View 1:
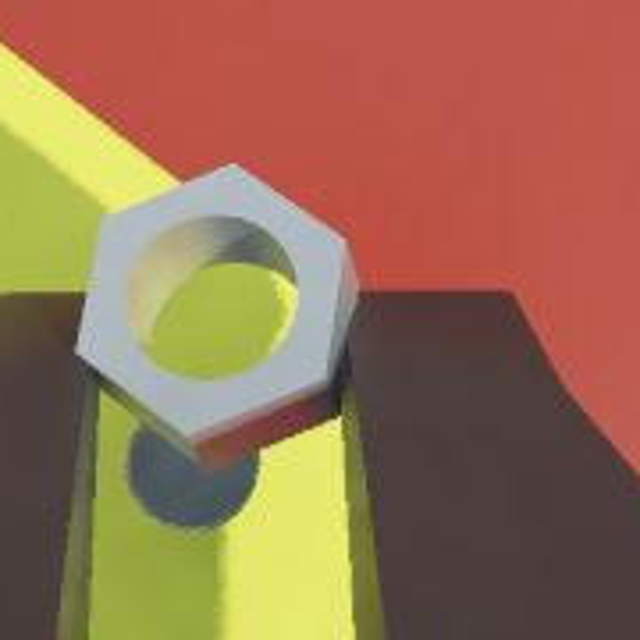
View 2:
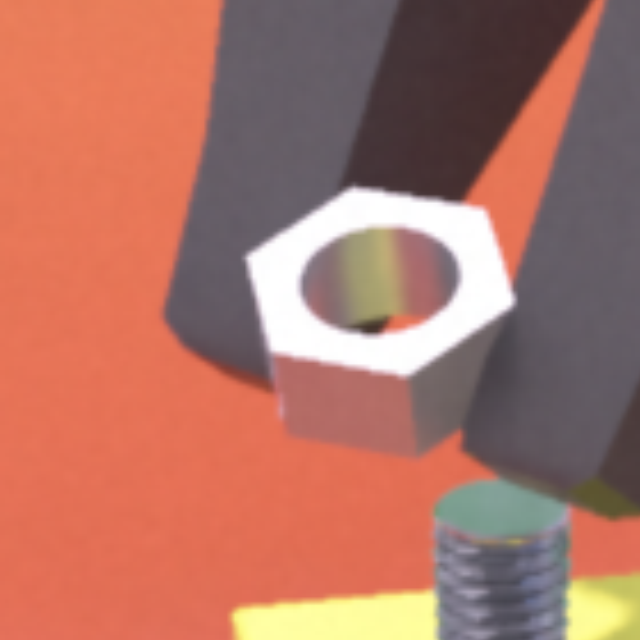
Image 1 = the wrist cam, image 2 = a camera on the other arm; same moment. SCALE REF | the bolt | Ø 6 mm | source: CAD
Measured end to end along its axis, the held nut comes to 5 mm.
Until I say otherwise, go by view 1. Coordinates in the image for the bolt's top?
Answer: (192, 463)
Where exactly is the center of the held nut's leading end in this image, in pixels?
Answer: (232, 340)
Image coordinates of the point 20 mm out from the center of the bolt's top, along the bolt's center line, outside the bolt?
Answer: (185, 477)
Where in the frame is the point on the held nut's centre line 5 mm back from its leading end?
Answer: (211, 297)
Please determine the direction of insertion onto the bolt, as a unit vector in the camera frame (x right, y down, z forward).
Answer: [0.02, 0.13, 0.99]
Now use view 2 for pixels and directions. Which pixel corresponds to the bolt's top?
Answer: (502, 506)
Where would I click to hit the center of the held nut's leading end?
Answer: (391, 372)
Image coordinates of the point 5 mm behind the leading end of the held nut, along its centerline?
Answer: (380, 281)
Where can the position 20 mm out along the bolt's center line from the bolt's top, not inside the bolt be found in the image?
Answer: (504, 55)
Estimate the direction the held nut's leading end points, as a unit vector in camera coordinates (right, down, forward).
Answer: [0.07, 0.66, 0.75]
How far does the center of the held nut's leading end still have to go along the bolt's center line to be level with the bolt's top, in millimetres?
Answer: 7.4 mm
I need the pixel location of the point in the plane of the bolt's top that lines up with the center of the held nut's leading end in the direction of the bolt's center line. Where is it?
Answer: (393, 535)
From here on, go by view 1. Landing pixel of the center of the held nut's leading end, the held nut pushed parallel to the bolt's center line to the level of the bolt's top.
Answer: (231, 346)
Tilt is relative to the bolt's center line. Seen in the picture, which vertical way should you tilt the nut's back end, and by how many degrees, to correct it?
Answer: Down, 17.6°
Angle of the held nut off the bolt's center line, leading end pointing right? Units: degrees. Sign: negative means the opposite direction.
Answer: 9.4
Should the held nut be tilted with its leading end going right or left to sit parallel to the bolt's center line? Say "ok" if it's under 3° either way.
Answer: Left
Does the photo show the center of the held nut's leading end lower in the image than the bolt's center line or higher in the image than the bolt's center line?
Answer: Higher
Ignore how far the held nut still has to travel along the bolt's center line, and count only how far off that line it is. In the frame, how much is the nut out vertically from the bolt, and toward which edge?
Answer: 5.0 mm, toward the top edge
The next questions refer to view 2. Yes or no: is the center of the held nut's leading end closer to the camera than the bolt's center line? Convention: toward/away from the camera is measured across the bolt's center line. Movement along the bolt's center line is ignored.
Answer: Yes
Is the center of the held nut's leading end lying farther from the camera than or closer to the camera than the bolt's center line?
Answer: Closer
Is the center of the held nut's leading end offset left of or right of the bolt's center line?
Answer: Left
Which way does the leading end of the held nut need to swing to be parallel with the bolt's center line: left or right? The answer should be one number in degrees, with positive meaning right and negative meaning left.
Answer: -4.4
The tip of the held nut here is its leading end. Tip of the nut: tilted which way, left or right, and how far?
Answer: 4.4° to the right
